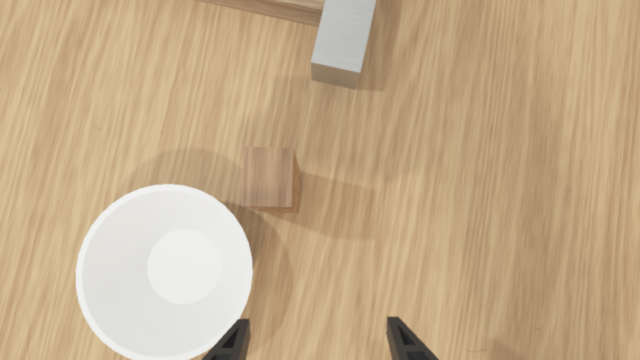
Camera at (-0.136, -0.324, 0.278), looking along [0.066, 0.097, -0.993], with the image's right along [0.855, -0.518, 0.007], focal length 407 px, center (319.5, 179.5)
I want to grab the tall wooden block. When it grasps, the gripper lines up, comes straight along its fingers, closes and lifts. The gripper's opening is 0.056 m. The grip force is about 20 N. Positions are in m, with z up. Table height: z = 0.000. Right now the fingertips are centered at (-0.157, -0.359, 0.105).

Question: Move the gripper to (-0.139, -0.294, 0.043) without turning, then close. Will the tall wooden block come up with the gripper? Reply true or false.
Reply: true

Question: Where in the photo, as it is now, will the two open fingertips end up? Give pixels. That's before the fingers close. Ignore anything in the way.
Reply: (238, 186) and (334, 185)

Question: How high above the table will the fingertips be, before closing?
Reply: 0.043 m

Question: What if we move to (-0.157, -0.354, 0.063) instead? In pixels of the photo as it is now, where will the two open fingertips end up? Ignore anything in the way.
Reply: (258, 298) and (367, 297)

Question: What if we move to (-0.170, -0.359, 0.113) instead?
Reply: (217, 350) and (360, 348)

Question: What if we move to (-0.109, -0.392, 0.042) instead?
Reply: (370, 307) and (469, 305)
